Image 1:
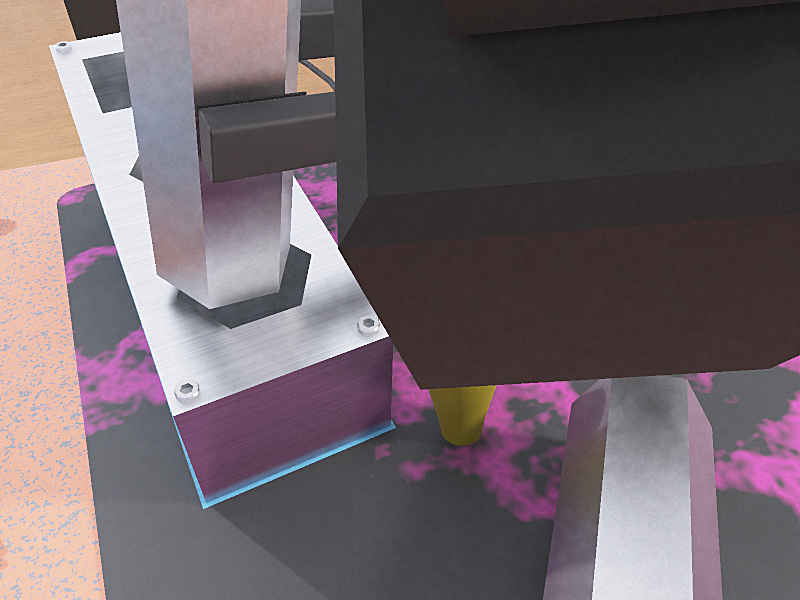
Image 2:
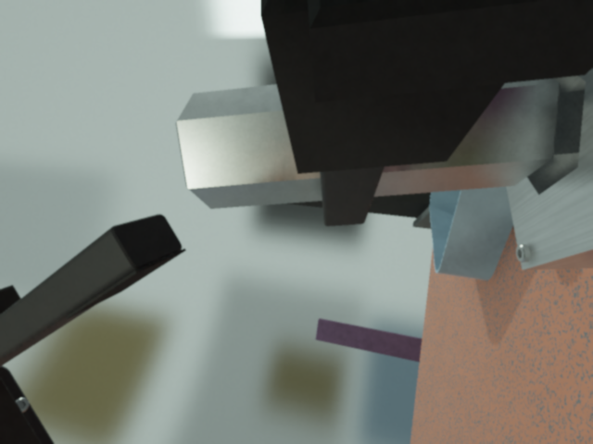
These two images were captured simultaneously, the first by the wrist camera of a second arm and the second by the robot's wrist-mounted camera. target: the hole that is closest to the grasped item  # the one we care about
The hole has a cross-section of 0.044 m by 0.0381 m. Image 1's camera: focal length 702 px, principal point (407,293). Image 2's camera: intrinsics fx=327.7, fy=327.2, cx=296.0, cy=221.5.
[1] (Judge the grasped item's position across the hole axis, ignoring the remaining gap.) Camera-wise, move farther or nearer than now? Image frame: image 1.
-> Nearer
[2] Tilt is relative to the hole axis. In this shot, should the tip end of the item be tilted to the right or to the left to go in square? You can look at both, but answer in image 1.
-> It should be tilted to the right.
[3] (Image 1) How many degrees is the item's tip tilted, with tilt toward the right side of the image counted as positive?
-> -7°
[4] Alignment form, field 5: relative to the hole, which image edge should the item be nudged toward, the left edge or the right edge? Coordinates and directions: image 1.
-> Right edge
